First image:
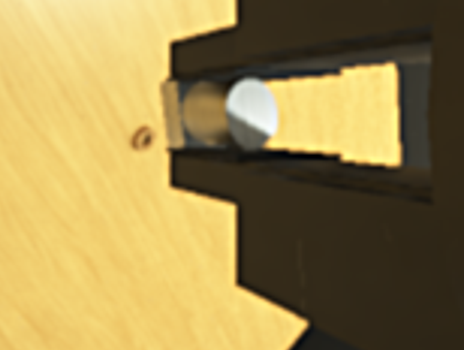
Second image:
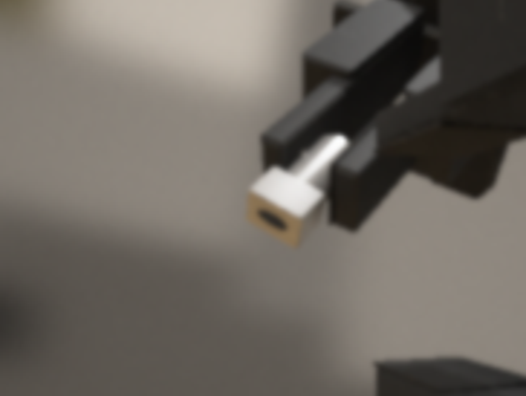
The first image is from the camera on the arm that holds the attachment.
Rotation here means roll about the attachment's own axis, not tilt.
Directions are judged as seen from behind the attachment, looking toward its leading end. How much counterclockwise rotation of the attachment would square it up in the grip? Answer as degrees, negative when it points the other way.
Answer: -8.6
